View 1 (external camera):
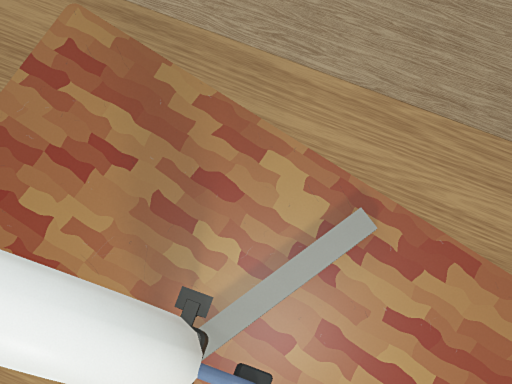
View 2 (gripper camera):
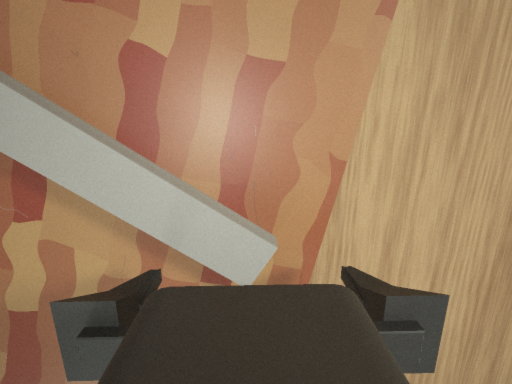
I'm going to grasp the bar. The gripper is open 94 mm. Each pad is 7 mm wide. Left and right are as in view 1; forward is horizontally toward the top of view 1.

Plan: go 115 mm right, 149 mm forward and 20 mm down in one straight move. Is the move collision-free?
No
